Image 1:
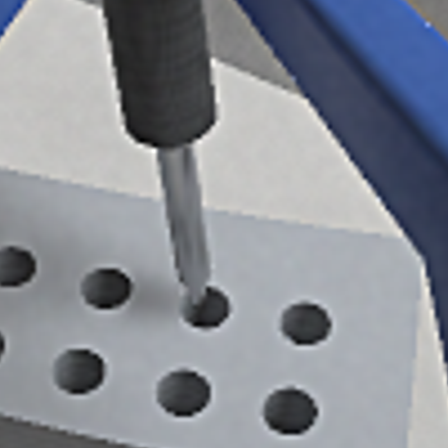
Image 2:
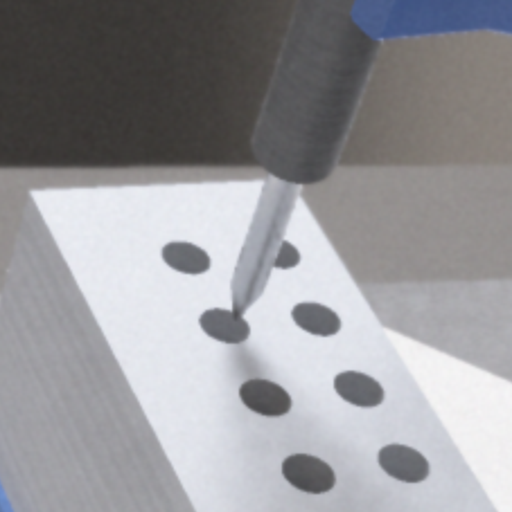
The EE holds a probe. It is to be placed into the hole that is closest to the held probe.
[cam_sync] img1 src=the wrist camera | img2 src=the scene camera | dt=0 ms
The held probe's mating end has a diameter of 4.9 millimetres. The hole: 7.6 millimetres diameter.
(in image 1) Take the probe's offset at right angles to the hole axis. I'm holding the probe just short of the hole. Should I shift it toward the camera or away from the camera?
I should shift it away from the camera.
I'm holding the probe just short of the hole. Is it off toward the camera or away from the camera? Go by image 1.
It's off toward the camera.
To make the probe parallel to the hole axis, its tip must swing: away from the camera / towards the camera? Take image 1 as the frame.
Away
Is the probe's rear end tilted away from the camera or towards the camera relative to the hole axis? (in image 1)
Away
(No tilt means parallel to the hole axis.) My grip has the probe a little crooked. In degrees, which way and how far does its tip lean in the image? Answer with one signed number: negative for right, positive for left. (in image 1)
-9°
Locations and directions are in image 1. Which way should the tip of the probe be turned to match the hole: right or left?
Left
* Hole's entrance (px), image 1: [204, 307]
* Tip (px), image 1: [199, 304]
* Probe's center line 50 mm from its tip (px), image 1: [155, 22]
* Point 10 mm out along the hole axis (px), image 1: [208, 270]
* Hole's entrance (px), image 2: [224, 325]
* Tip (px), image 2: [236, 318]
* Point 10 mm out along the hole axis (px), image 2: [243, 272]
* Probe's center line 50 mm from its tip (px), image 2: [321, 74]
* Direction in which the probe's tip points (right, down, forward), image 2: [-0.23, 0.59, 0.77]
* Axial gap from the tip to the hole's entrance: 1.9 mm
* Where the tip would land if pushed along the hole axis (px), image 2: [232, 328]
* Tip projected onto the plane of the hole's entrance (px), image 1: [198, 311]
